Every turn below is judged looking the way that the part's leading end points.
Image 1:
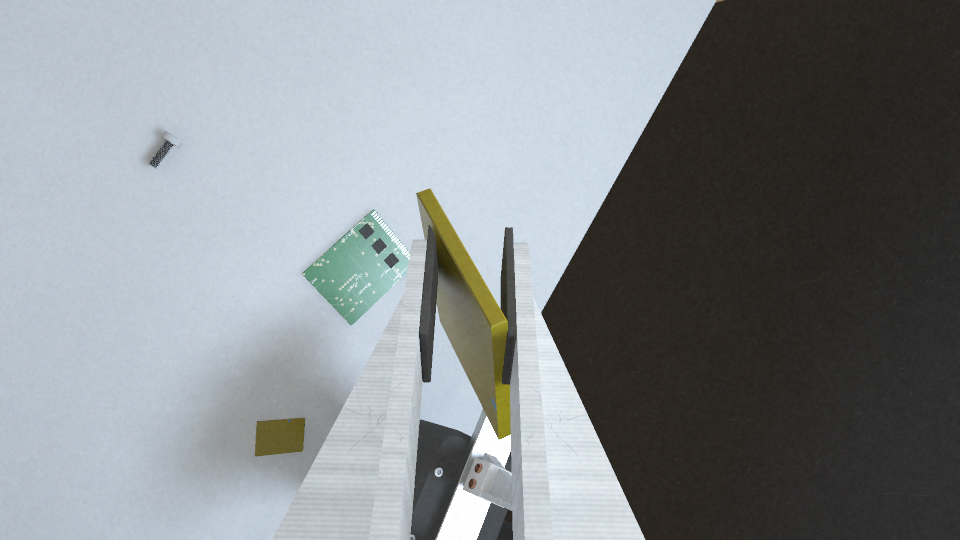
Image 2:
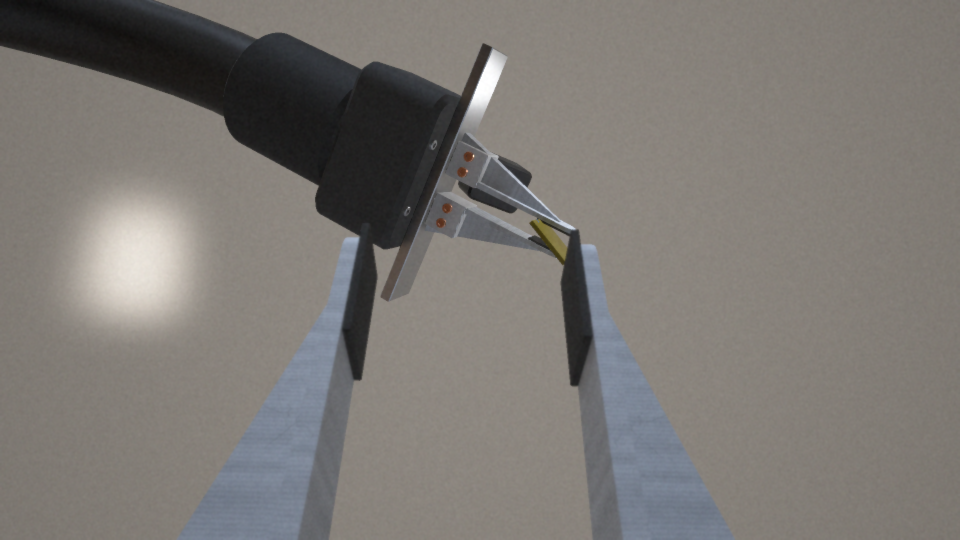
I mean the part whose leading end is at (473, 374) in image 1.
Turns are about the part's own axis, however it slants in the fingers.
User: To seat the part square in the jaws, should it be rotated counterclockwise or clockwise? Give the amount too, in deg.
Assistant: 25.1° clockwise
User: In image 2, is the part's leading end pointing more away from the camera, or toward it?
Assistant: toward
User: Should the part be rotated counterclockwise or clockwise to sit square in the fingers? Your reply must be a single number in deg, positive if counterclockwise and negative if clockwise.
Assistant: -25.1
